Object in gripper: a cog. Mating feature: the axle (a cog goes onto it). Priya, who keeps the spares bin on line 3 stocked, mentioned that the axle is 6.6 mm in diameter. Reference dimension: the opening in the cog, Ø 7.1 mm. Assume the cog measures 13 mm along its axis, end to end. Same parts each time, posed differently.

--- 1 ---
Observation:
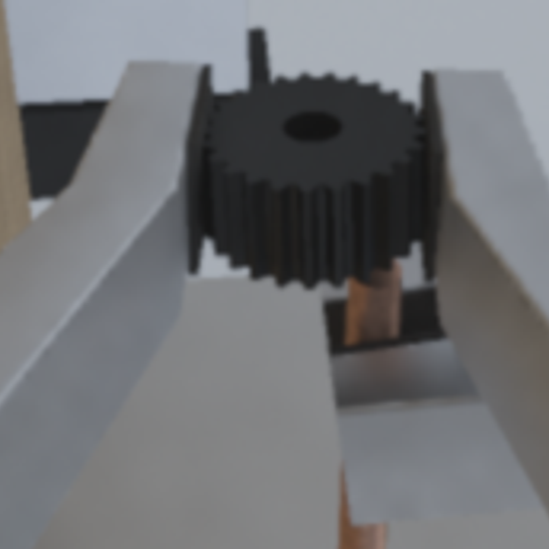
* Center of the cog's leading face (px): (314, 219)
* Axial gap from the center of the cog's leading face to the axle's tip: 7.0 mm

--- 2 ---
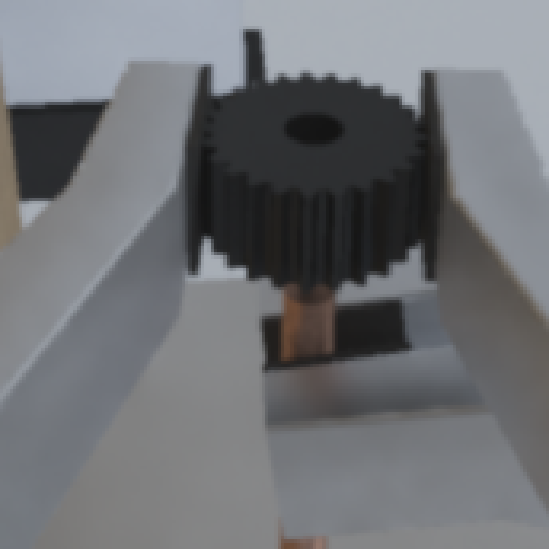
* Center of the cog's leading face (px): (311, 219)
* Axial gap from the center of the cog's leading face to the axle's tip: 9.9 mm

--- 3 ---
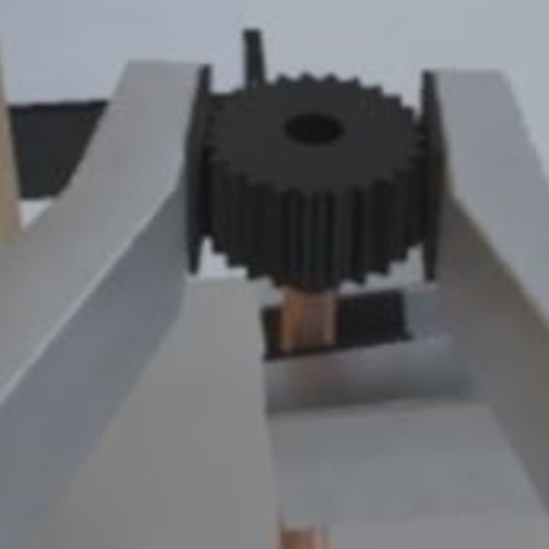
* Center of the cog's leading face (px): (311, 219)
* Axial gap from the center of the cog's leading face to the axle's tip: 8.4 mm
